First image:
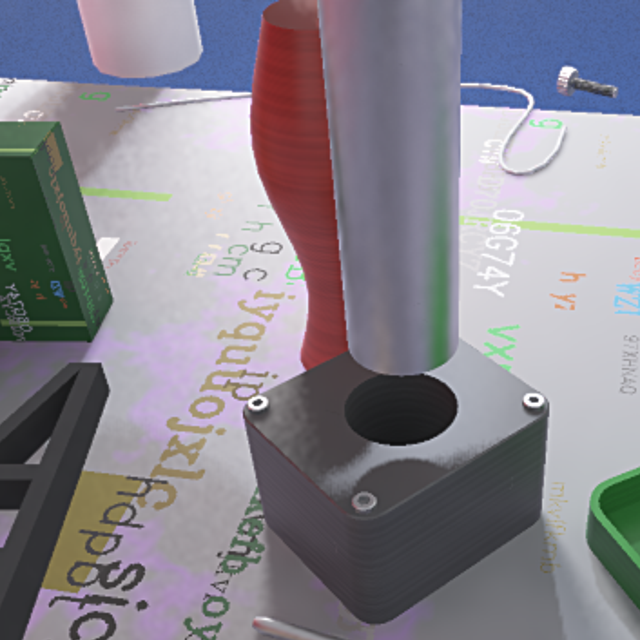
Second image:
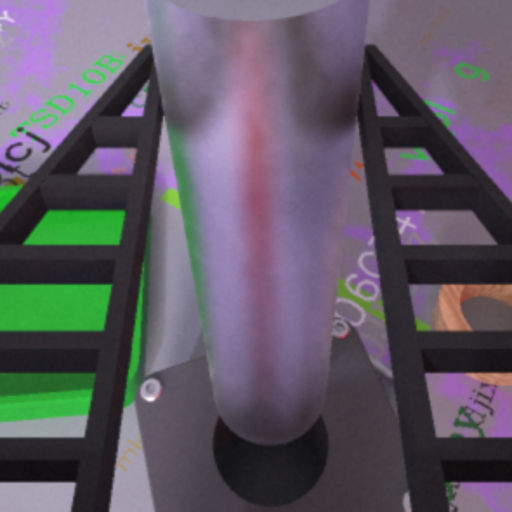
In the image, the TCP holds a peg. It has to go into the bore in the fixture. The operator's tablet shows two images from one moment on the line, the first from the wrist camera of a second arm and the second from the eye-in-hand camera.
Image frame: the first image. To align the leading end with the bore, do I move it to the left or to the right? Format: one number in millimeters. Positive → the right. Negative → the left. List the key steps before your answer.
Leading end at (403, 341), bore at (401, 407)
Gap along the axis ≈ 26.1 mm
Pushed straight in, it lands at (407, 416)
Its miss has a component of 5.9 px to the right
Scale that way ≈ 3.58 px/mm
Offset = 5.9 / 3.58 = 1.6 mm
Answer: -1.6
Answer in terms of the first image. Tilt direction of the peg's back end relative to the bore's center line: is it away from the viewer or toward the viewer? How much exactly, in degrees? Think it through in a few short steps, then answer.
If it were straight, the peg would be seen about 53° from end-on
It's seen about 53° from end-on
Its back end leans 53 - 53 = 0°
Answer: 0 deg
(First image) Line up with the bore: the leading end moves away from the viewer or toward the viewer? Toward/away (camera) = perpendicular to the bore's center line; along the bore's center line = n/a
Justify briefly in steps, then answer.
The first image: leading end at (403, 341), bore at (401, 407)
The second image: leading end at (269, 384), bore at (270, 440)
Let g be the gap along the axis, d the offset away from the first image's camera, and s the offset to the right in the first image
s ≈ 1.6 mm
In the first image it looks 17.0 mm out along the axis: 0.76 g + 0.65 d = 17.0
In the second image it looks 12.7 mm out along the axis: 0.31 g - 0.9 d + 0.29 s = 12.7
Solving: g = 26.3 mm, d = -4.6 mm
Answer: Away
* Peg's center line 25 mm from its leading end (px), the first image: (400, 257)
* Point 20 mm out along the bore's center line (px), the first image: (397, 350)
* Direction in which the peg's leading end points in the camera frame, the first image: [0.01, 0.74, 0.67]
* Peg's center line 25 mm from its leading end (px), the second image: (268, 339)
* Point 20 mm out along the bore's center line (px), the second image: (270, 413)
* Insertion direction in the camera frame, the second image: [0.01, 0.72, 0.70]
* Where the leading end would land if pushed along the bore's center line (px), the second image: (269, 423)
